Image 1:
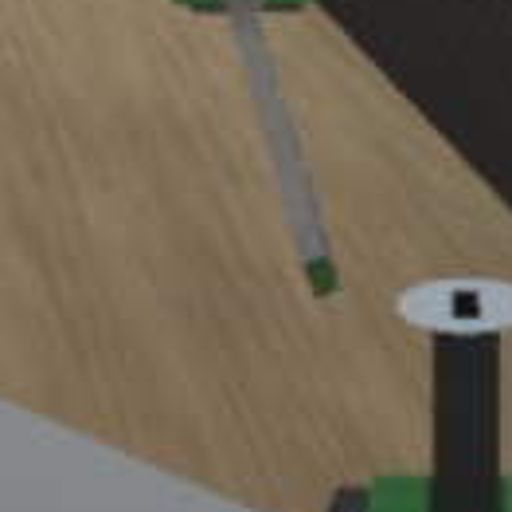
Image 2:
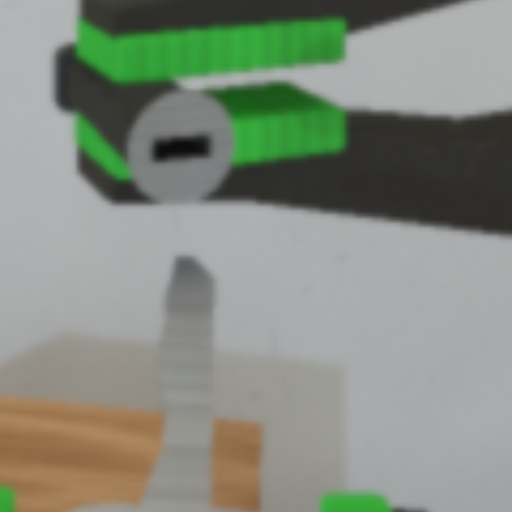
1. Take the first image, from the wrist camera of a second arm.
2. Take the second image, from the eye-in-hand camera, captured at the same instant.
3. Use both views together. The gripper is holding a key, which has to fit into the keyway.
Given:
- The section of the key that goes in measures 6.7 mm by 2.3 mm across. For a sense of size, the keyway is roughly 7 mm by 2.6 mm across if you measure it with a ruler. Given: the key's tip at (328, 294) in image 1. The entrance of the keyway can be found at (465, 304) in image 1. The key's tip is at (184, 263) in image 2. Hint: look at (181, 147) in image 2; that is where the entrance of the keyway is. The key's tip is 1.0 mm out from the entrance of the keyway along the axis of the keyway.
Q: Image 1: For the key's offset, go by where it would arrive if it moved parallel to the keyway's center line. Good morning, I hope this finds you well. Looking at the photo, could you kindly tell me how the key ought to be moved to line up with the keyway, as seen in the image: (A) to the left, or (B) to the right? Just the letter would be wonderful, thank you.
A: B

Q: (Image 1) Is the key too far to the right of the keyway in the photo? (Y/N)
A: N

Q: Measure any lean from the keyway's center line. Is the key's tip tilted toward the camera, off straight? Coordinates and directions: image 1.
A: Yes.

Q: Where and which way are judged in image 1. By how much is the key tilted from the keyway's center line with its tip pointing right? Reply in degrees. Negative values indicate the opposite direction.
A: 20

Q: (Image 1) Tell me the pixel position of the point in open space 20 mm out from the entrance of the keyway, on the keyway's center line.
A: (465, 81)

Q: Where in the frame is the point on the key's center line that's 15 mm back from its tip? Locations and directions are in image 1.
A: (281, 136)

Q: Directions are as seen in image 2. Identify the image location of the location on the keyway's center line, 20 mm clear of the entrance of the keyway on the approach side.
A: (251, 211)

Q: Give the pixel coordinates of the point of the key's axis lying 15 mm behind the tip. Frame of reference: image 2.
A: (179, 376)

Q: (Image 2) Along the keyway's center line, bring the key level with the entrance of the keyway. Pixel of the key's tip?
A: (181, 260)

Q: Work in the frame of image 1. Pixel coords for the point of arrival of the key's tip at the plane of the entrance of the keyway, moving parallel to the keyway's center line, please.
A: (328, 305)
